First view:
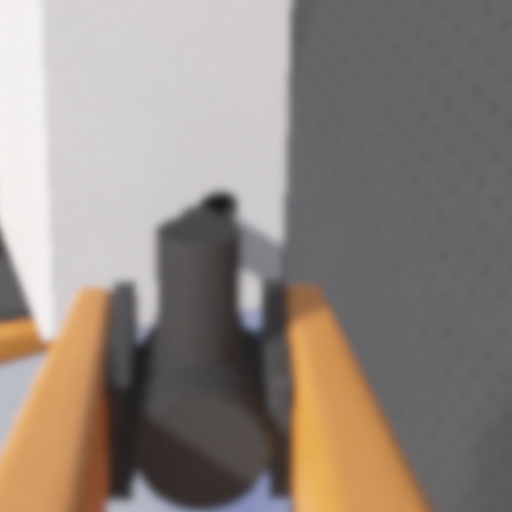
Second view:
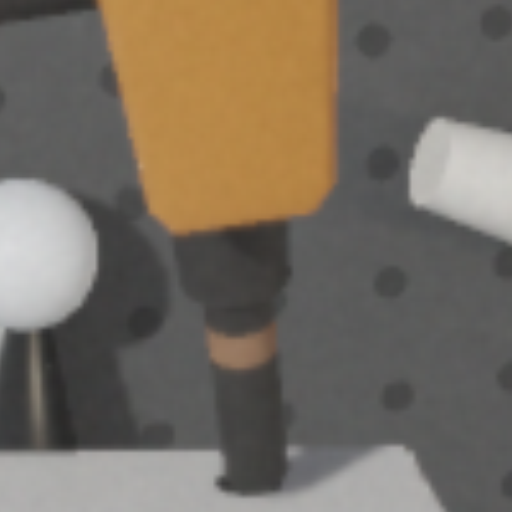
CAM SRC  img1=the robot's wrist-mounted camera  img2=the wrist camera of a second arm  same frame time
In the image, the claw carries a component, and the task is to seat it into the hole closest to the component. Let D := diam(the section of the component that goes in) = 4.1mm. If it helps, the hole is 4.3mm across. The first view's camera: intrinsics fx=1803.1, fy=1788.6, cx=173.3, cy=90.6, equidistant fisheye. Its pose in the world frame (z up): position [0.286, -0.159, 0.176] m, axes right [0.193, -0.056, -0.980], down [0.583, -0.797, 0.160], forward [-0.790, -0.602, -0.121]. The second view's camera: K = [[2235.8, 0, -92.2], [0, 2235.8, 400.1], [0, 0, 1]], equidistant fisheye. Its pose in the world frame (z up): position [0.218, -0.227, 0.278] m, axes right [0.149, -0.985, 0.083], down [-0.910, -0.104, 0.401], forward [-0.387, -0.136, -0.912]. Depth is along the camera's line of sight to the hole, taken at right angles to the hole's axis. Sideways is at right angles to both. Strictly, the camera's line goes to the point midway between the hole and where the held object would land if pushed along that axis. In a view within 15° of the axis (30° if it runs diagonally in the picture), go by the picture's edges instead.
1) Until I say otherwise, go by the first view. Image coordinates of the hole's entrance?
(217, 210)

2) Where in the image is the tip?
(197, 224)

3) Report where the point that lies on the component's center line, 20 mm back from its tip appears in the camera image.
(199, 315)

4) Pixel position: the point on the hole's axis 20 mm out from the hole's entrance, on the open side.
(285, 326)

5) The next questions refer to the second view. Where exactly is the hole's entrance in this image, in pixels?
(247, 484)

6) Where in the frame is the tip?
(256, 472)

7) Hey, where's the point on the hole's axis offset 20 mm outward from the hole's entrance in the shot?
(256, 176)

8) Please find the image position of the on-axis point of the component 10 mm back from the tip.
(242, 339)

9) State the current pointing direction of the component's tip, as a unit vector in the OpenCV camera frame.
[0.17, 0.81, 0.56]

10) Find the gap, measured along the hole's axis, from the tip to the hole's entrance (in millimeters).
2

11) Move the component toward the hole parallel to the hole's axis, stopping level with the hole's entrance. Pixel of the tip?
(255, 497)

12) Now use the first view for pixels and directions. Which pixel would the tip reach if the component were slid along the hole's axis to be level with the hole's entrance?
(192, 215)

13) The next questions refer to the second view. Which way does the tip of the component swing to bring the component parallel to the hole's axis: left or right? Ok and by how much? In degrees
6 deg left

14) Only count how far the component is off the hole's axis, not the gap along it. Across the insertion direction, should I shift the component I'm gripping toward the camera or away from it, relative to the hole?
I should shift it away from the camera.

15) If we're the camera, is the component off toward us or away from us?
toward us

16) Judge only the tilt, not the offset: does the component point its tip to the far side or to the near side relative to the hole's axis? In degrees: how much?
17 deg to the far side

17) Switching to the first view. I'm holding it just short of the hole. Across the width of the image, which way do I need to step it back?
To the right.

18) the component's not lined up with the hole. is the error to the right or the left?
to the left
